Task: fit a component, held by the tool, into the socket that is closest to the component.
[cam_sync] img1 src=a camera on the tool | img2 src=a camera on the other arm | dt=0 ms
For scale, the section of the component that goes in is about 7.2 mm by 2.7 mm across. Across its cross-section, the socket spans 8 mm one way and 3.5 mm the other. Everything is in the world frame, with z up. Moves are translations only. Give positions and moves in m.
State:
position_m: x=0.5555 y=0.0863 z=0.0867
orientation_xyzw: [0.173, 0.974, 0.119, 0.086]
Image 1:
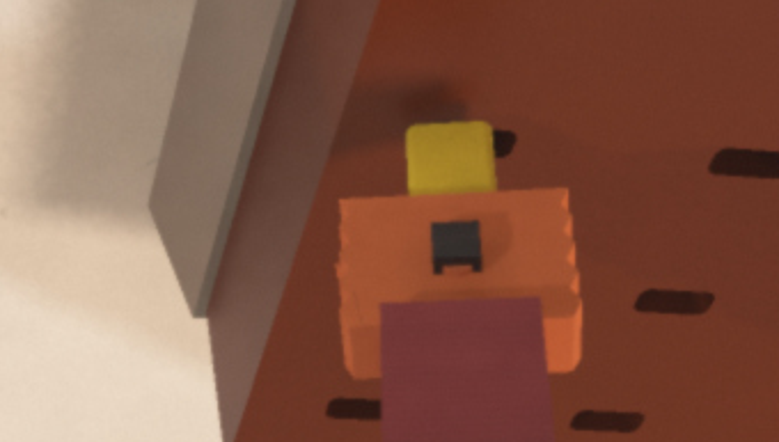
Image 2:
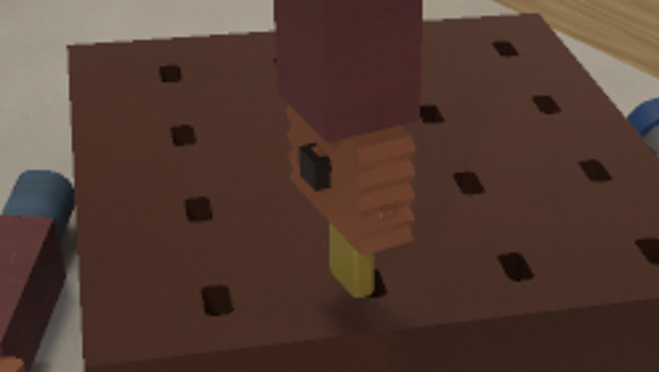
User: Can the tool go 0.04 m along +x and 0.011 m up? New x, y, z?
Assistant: x=0.5955 y=0.0863 z=0.0977
